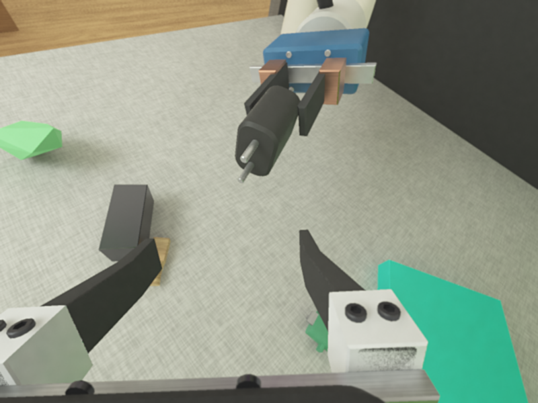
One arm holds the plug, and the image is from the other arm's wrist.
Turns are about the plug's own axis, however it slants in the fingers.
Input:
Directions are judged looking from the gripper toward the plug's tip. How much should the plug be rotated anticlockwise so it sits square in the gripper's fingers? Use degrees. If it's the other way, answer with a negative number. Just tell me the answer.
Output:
-22
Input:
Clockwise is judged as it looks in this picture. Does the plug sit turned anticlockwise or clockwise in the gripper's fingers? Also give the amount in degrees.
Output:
Clockwise, 22°
